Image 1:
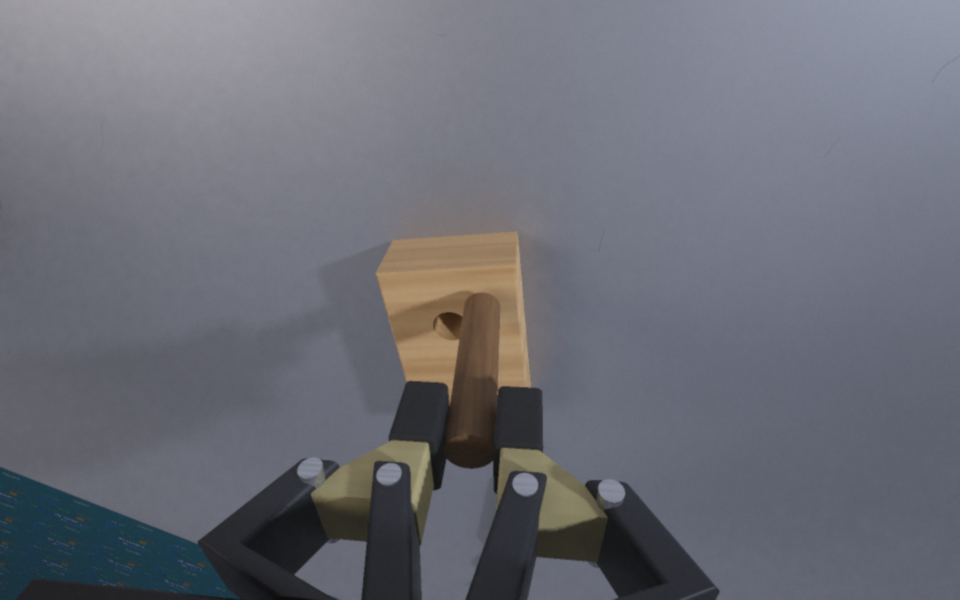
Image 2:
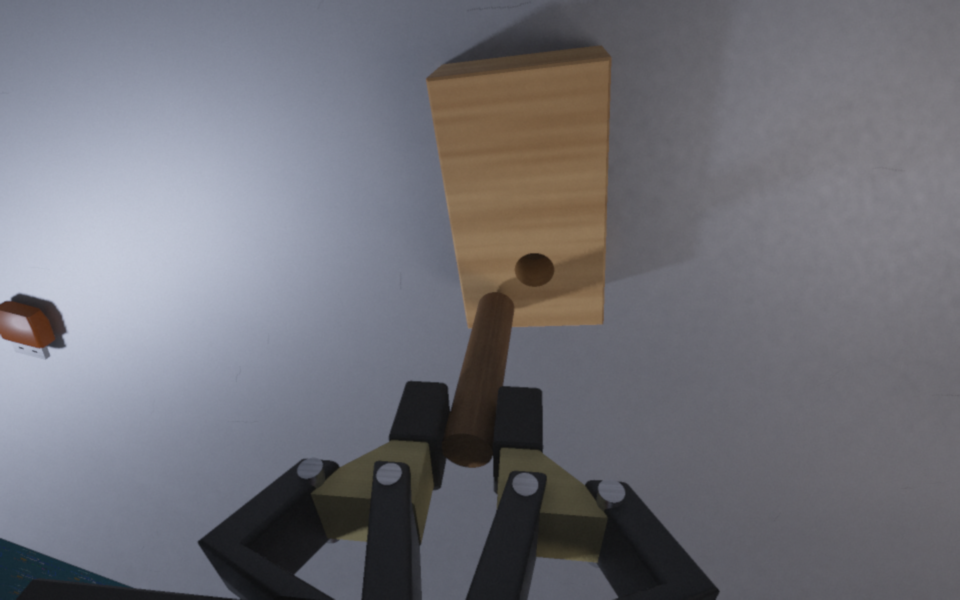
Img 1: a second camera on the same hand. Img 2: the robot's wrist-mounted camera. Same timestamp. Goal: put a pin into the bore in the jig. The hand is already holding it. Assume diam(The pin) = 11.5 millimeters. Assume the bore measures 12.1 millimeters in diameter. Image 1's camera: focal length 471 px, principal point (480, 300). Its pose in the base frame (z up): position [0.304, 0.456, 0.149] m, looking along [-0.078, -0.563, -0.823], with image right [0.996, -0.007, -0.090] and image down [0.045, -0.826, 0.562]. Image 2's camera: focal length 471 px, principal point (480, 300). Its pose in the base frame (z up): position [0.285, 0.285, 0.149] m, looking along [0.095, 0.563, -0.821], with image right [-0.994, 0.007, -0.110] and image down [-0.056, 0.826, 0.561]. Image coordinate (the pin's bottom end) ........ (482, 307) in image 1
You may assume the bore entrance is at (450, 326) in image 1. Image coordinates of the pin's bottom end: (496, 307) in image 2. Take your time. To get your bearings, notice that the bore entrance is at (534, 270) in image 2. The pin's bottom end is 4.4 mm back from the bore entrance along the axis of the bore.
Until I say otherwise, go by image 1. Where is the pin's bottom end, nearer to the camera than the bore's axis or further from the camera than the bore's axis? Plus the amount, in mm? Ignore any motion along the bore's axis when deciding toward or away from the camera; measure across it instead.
nearer, 13 mm
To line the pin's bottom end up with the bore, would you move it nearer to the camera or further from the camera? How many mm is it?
further, 13 mm
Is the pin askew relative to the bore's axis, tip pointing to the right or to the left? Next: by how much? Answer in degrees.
left, 2°
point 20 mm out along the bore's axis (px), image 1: (441, 366)
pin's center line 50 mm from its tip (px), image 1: (471, 434)
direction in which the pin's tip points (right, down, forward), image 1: [0.05, -0.56, 0.82]
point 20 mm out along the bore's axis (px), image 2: (533, 307)
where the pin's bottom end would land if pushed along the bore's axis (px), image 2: (497, 299)
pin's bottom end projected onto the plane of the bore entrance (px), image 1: (483, 299)
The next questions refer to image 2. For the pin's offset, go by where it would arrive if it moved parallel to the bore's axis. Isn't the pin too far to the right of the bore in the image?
No
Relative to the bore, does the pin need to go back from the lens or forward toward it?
Forward toward the lens, 12 mm.
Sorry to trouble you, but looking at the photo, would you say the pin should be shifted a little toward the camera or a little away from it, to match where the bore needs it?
toward
